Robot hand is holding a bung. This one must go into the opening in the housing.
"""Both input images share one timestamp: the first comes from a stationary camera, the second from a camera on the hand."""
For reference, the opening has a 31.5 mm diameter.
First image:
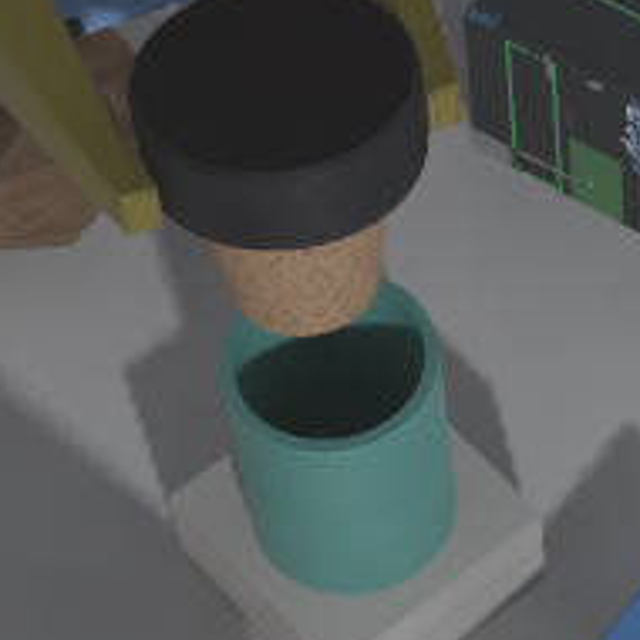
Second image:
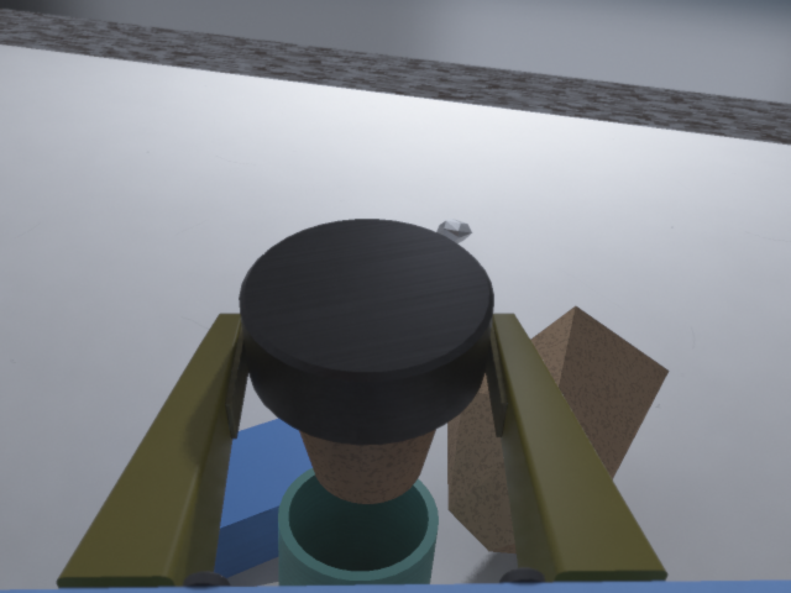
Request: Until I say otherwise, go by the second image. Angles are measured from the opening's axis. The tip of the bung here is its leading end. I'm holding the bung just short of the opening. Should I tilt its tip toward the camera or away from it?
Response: Toward the camera.
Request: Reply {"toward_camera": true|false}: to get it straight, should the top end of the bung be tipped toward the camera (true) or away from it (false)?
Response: {"toward_camera": false}
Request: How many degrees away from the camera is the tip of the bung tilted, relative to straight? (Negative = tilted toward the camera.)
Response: 8°
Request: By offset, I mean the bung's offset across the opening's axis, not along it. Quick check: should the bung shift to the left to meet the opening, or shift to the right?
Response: It should shift to the left.
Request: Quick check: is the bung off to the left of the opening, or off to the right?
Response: It's off to the right.
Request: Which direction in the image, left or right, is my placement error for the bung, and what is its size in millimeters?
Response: Right, 1.1 mm
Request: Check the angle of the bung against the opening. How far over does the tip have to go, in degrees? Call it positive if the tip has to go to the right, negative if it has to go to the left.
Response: -3°
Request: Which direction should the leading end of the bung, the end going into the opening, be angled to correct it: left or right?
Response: left
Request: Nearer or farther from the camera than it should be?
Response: nearer
